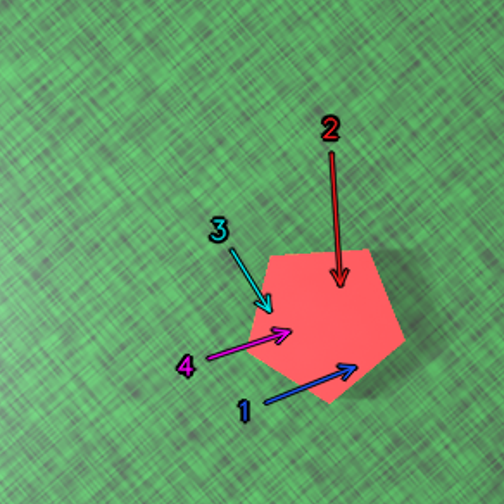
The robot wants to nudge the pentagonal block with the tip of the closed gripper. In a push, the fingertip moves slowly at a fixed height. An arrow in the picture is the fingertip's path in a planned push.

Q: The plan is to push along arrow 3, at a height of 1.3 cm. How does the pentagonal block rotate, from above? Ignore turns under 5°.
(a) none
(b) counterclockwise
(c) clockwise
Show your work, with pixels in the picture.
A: The push goes from (231, 250) to (269, 310).
In the picture, it goes mostly down.
The center of mass is at (322, 319).
The push's line passes left of the center of mass.
Pushing down, left of the center of mass, turns it counterclockwise.
Answer: b
